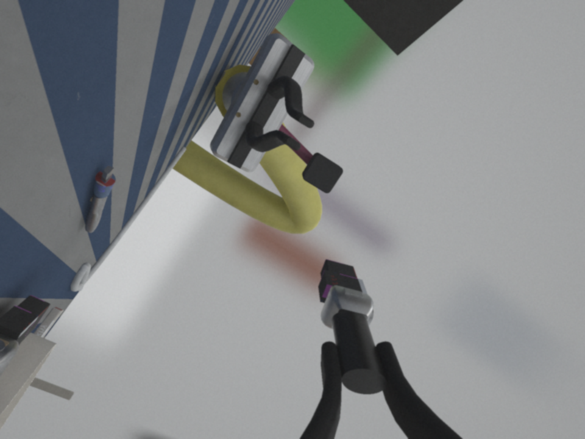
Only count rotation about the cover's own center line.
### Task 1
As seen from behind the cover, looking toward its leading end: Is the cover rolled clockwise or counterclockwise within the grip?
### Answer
clockwise
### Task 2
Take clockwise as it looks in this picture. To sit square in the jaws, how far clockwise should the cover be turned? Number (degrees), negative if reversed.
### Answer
-17
